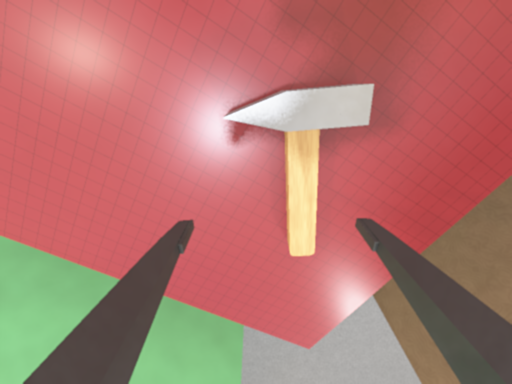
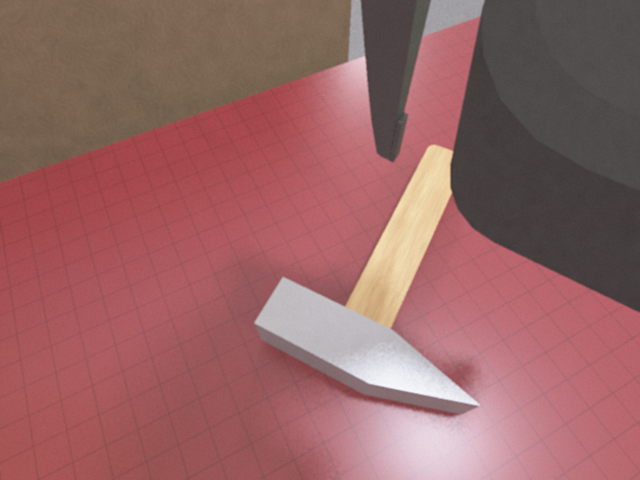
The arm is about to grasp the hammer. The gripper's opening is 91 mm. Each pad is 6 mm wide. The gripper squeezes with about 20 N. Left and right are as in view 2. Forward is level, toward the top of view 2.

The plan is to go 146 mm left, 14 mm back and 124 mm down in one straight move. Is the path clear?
No
